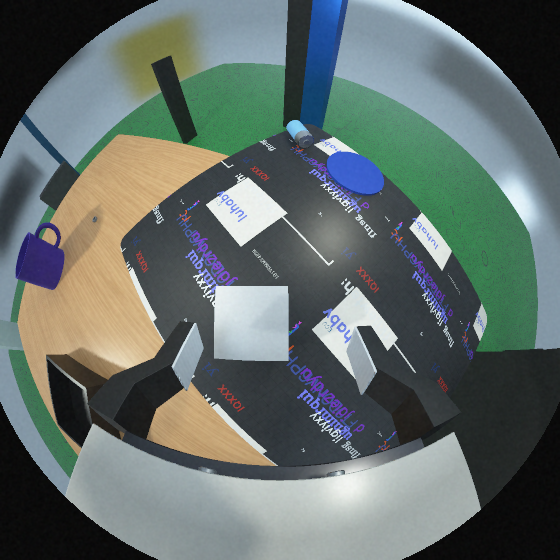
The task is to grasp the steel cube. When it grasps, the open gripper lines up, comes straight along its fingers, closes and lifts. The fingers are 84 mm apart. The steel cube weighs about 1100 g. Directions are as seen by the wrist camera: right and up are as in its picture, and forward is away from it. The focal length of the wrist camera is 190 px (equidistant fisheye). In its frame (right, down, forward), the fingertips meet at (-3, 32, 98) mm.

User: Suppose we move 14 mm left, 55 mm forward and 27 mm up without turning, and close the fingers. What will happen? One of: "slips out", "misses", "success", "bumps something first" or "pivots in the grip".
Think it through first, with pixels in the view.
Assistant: Open fingertips: (210, 285) and (311, 288)
Their height above the table: 33 mm
Way in: clear.
The fingers overlap it by 34 mm from their tips.
Width at the pads: 52 mm
Once gripped, the pads press on it head-on.
Weight: about 1100 g
Center of mass: (254, 323)
The pads can hold that.
Answer: success

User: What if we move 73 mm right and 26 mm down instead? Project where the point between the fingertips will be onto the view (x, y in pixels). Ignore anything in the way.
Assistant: (389, 371)

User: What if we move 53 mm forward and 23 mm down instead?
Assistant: (276, 346)
